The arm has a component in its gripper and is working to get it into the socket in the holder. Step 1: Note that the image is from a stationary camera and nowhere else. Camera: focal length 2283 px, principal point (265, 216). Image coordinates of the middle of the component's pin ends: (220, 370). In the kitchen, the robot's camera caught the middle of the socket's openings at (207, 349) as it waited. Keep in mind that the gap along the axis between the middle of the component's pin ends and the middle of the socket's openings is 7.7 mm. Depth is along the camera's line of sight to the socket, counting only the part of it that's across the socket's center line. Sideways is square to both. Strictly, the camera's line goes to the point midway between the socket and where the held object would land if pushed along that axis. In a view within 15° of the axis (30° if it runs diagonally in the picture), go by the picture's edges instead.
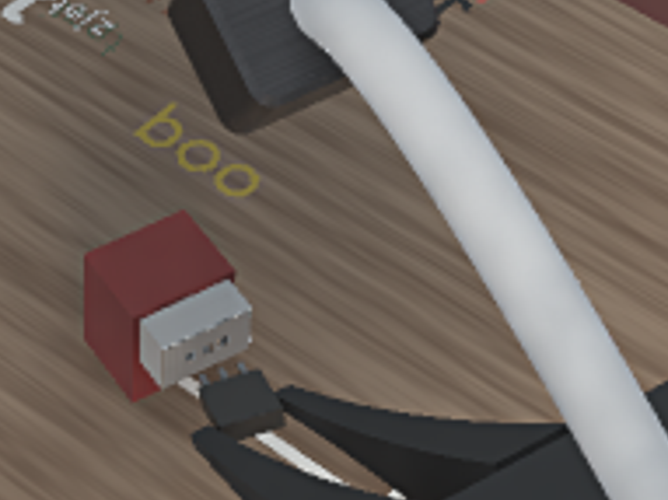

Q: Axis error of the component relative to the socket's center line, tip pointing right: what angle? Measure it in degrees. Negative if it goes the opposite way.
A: +5
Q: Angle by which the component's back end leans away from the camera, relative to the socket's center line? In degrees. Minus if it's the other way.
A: -25
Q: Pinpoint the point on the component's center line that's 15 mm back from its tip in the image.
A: (238, 400)
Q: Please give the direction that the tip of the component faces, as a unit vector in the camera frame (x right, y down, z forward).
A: [-0.30, -0.44, 0.85]
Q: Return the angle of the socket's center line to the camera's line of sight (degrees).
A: 59
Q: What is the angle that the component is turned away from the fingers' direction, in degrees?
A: 17
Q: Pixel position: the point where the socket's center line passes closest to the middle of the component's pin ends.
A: (223, 369)
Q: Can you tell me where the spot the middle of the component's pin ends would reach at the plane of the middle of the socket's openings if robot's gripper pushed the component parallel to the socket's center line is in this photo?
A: (204, 350)
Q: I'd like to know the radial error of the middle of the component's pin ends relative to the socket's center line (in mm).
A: 0.9
